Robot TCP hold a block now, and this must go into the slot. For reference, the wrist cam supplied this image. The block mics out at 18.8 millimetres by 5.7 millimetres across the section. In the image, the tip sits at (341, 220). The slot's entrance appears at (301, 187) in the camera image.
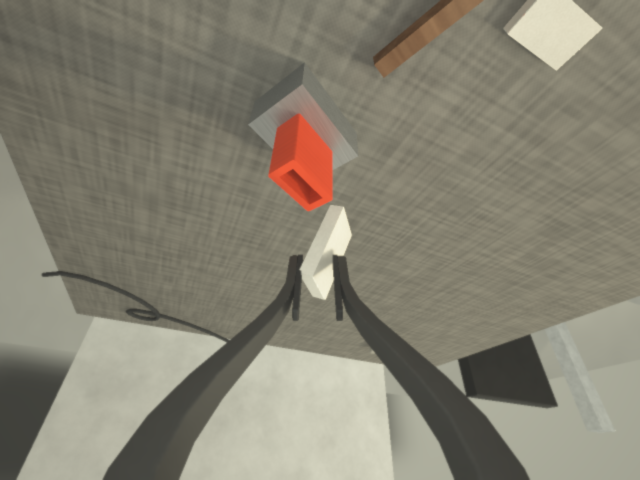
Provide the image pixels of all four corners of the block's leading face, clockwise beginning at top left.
(330, 204), (343, 206), (351, 234), (339, 232)
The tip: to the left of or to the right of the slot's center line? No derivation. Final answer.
right
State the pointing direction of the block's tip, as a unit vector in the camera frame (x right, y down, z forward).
[0.37, -0.79, 0.48]
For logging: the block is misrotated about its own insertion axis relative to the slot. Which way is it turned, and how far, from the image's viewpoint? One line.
clockwise 22.3 degrees
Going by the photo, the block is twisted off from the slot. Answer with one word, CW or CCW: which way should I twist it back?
CCW
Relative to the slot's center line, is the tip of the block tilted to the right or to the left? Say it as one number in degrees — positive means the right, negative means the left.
20.2
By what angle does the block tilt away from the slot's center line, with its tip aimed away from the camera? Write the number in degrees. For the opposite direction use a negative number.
-6.1
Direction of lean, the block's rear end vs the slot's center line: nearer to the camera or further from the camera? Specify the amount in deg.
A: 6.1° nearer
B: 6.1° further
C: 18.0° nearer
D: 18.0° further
B
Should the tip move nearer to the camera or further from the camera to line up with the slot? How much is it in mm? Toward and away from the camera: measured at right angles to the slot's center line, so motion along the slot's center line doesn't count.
nearer, 4.7 mm
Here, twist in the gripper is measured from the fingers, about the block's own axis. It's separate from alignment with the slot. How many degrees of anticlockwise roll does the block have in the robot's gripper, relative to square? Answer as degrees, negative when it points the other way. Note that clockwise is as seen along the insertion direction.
15.8
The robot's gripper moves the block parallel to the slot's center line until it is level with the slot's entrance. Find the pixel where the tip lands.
(341, 196)
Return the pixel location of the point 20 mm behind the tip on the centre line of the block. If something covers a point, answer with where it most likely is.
(324, 259)
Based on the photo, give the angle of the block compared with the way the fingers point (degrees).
37.5°
